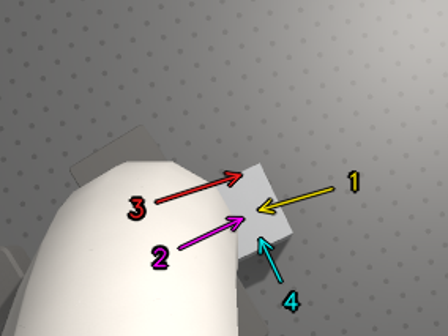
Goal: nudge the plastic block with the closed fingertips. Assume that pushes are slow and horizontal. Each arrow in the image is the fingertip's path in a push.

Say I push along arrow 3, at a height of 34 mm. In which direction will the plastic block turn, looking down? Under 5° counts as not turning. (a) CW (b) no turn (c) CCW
a
